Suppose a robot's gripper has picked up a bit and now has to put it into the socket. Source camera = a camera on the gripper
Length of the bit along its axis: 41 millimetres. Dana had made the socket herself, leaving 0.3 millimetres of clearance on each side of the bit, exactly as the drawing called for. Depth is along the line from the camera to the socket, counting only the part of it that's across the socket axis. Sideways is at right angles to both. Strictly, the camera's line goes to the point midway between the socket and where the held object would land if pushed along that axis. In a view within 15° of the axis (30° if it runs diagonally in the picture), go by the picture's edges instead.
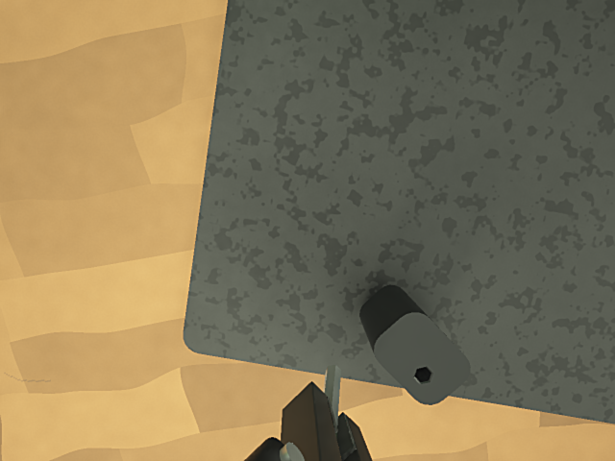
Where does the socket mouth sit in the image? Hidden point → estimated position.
(423, 375)
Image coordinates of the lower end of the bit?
(333, 370)
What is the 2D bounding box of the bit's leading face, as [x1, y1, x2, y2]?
[326, 364, 340, 377]
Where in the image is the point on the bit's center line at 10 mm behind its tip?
(331, 389)
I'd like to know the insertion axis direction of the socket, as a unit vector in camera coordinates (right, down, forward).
[0.01, -0.13, 0.99]
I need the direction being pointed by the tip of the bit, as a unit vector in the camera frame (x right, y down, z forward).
[0.14, -0.23, 0.96]
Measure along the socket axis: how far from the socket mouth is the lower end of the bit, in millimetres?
2.7 mm
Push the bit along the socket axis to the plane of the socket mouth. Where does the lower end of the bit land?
(332, 366)
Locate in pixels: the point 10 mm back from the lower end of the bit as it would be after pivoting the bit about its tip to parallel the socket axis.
(335, 386)
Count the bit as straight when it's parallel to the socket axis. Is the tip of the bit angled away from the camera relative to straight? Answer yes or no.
no
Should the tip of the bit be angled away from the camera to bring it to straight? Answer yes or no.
yes
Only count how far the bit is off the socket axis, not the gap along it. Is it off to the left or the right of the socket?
left
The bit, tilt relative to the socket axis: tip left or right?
right
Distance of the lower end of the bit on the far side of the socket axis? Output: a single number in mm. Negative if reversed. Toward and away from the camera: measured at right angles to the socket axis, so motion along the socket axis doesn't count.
-15.2
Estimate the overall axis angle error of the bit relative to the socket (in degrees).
10°
